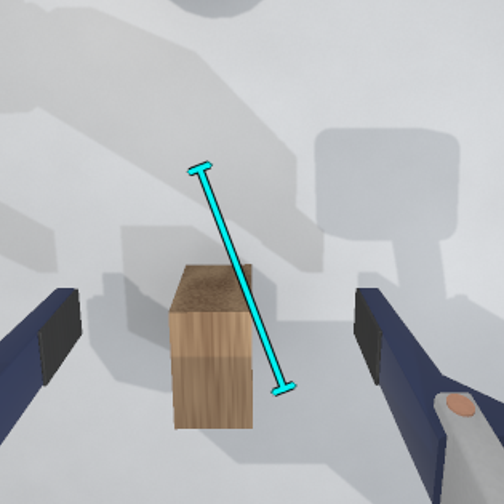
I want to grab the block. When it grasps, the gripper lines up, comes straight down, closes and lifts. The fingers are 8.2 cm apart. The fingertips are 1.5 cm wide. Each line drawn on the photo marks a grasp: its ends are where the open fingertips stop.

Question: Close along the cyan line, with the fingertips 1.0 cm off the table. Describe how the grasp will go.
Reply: It slips out as the fingers close.
